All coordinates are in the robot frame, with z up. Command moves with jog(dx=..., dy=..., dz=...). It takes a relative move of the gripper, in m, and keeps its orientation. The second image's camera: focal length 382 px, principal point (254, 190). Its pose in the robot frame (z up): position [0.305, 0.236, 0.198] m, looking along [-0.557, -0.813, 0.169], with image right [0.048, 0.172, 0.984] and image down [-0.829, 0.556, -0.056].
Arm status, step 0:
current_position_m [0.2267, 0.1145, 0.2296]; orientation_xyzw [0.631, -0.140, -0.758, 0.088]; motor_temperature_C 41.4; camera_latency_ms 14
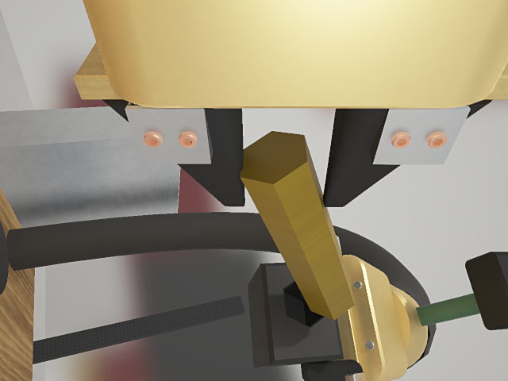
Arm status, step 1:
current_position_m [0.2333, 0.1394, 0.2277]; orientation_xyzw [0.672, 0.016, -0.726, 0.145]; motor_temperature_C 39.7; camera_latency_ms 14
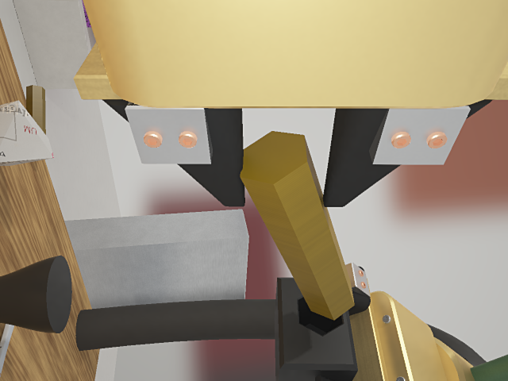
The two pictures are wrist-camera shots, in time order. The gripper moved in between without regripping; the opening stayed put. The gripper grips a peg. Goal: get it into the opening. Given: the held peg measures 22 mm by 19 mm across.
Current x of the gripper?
0.2333
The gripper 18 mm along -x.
jog(dx=-0.0180, dy=0.0000, dz=0.0000)
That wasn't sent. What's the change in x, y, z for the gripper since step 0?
[0.0066, 0.0249, -0.0019]
